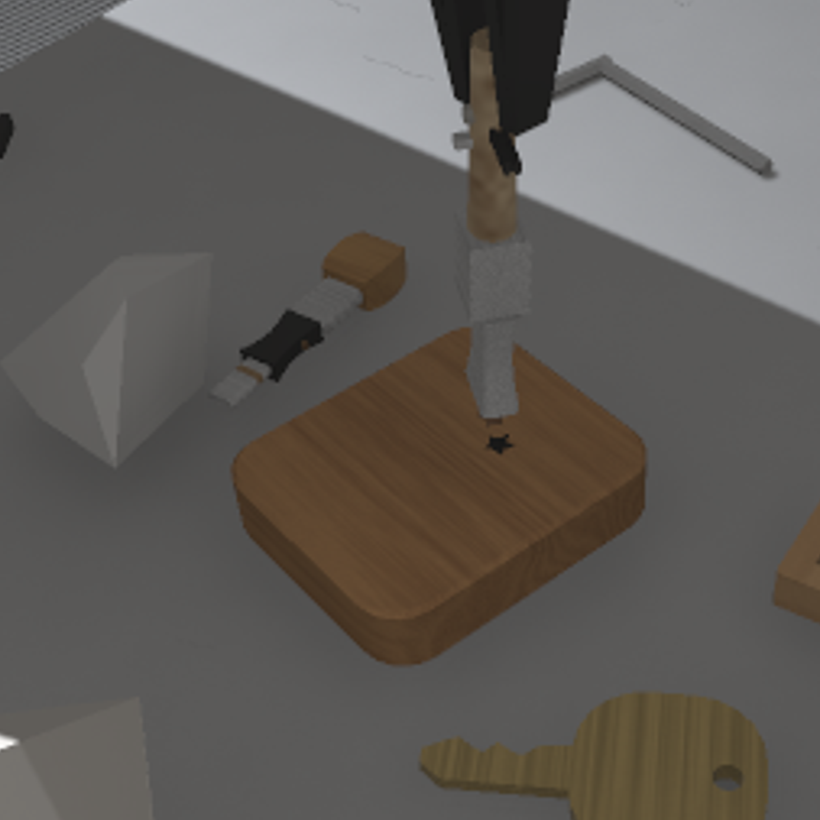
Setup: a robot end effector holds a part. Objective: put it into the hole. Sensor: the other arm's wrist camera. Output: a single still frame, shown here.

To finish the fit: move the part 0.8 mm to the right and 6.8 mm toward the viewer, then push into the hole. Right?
No. That move goes the wrong way. Tilt the part's back end 2 degrees to the left and 3 degrees away from the viewer, pivoting on its bottom. Twist it 26 degrees anticlockwise, as seen from its back end. Shift the part 0.8 mm to the right and 6.8 mm away from the viewer. Then guide it straight in.

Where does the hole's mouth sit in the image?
(499, 444)

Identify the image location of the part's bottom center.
(492, 418)

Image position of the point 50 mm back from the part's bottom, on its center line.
(492, 116)

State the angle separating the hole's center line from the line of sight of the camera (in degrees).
46 degrees

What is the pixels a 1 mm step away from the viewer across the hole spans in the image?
4.6

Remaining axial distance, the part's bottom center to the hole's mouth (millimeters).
11.7 mm

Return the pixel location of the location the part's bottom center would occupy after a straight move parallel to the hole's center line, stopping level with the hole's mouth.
(495, 476)
